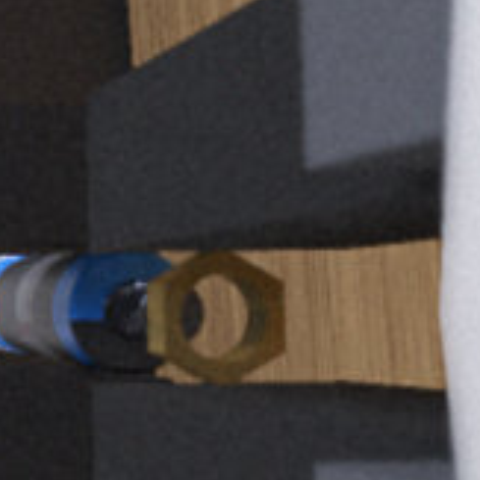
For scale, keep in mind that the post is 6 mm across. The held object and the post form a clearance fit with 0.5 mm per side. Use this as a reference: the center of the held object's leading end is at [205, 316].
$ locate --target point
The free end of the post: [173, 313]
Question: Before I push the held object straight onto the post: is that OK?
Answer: Yes. It's lined up and straight, so guide it straight on.
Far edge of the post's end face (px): [205, 315]
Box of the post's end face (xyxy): [140, 280, 205, 346]

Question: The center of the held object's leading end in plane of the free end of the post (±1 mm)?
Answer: No
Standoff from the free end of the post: 10.5 mm
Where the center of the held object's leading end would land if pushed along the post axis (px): [169, 313]
